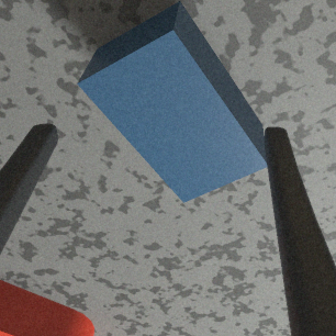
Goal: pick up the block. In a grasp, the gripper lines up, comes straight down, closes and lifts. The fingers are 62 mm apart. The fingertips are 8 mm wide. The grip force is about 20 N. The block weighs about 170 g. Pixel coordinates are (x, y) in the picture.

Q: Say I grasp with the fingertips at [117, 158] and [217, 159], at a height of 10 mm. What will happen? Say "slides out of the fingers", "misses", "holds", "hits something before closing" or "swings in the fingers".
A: hits something before closing
